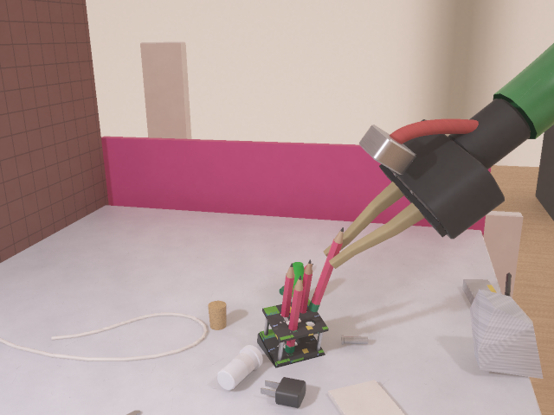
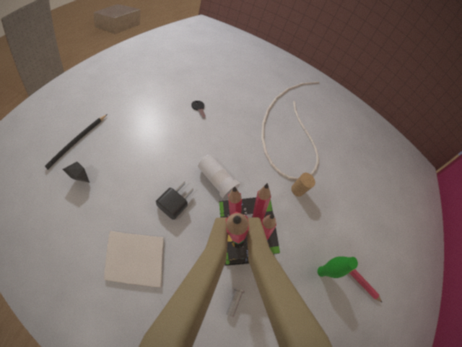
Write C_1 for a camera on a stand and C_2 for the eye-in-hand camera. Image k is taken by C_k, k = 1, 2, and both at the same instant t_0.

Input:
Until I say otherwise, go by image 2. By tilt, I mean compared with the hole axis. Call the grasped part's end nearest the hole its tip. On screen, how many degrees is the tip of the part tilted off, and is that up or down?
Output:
9°, up
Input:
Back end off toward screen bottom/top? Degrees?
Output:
Toward screen bottom, 9°
